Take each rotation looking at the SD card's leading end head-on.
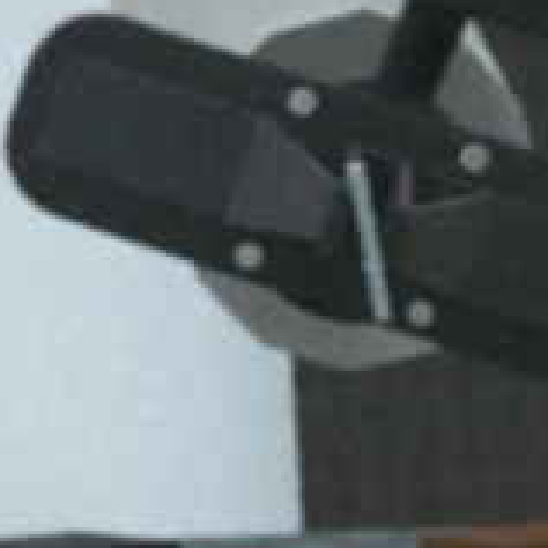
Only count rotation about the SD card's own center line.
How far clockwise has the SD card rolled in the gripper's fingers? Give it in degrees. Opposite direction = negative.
-29
